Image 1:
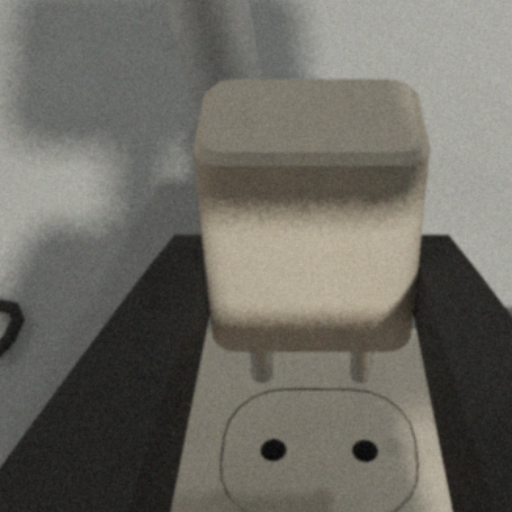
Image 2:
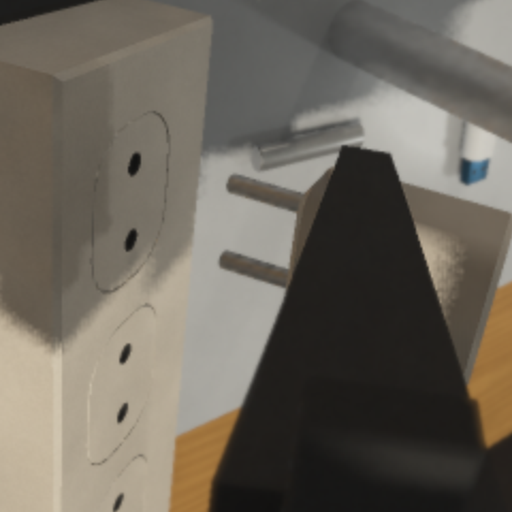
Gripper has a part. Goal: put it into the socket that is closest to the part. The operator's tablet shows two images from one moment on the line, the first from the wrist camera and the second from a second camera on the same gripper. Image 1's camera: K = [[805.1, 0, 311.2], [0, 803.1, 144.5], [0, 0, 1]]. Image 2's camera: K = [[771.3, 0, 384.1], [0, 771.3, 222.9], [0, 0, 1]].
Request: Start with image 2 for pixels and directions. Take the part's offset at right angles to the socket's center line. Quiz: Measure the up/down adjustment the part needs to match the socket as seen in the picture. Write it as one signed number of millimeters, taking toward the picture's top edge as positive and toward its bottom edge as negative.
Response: -1.7 mm
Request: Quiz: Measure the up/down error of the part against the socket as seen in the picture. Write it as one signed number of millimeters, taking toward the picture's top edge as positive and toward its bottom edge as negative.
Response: +1.7 mm
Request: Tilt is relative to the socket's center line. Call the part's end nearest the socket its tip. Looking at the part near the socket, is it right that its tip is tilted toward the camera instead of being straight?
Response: No
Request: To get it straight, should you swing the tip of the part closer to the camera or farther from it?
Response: closer
